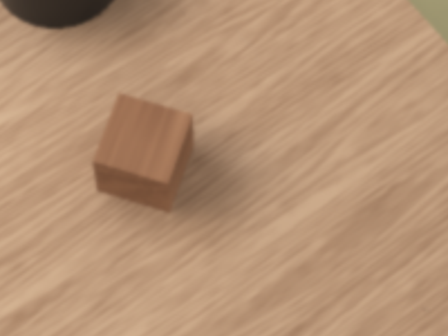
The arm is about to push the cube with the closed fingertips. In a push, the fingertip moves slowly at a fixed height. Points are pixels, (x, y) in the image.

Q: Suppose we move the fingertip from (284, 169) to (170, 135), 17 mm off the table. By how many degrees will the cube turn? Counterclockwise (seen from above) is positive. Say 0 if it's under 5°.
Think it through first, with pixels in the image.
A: In the image, it goes mostly left.
The center of mass is at (144, 153).
The push's line passes above the center of mass.
Pushing left, above the center of mass, turns it counterclockwise.
Answer: 27
